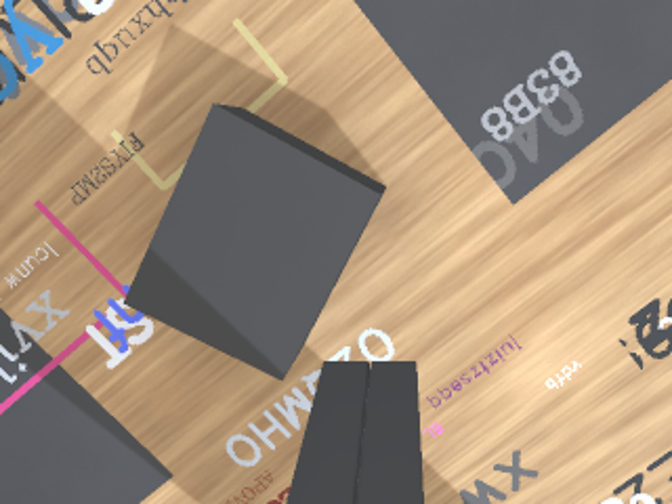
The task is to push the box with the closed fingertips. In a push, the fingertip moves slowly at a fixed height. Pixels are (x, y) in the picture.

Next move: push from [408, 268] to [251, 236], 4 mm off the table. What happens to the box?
It slides along with almost no turn.

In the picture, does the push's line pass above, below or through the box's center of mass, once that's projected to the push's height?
Through it

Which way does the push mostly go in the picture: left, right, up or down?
left
